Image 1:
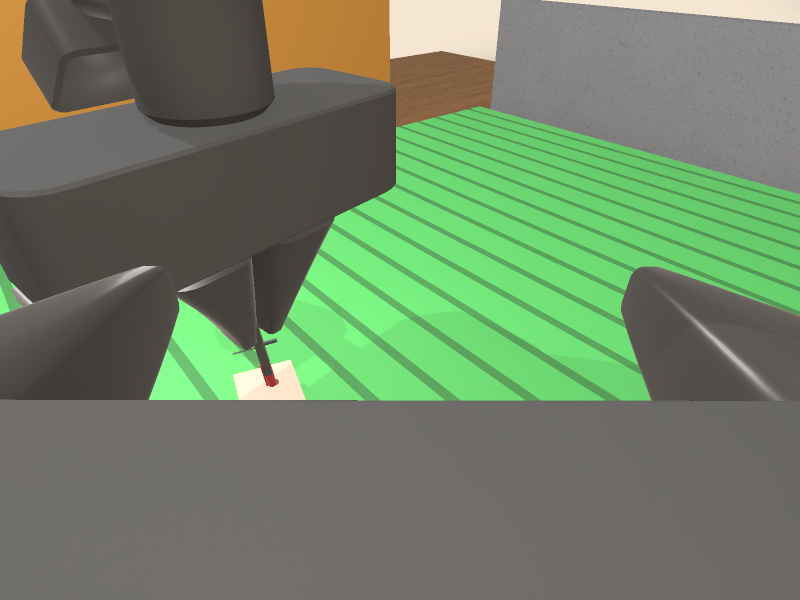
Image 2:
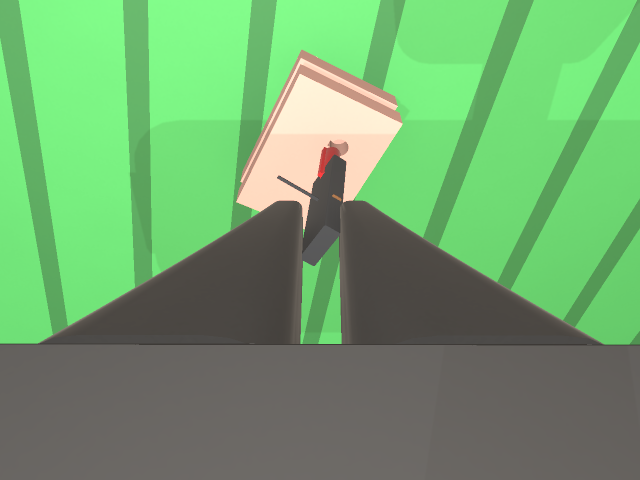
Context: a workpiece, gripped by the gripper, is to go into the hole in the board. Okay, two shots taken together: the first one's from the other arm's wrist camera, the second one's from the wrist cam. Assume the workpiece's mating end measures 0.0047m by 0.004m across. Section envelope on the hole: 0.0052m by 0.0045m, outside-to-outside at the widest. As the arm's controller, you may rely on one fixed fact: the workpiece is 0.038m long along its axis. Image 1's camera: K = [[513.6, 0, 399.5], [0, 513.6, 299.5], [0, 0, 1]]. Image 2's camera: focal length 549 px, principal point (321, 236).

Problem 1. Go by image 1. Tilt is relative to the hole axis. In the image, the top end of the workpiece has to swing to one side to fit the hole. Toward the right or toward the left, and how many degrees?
Toward the right, 5°

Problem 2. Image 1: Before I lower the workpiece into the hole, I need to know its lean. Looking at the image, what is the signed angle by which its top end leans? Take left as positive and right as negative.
5°

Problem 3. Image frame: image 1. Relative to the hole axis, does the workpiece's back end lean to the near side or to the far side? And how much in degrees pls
1° to the near side

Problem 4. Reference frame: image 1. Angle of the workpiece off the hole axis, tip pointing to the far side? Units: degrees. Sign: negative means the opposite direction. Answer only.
+1

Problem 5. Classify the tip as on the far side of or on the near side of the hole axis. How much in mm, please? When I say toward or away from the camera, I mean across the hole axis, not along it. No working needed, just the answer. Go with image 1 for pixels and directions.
1.8 mm to the near side
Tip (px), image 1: (272, 384)
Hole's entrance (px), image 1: (274, 382)
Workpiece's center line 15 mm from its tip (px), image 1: (264, 360)
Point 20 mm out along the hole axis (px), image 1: (267, 348)
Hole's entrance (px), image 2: (339, 147)
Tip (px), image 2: (332, 153)
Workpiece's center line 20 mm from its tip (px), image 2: (326, 195)
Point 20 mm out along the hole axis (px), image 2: (342, 192)
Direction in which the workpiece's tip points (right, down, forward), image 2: [0.08, -0.58, 0.81]
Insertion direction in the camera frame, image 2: [-0.01, -0.61, 0.79]
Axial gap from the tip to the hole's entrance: 0.7 mm
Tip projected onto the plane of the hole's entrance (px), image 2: (332, 151)
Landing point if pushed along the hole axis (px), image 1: (272, 385)
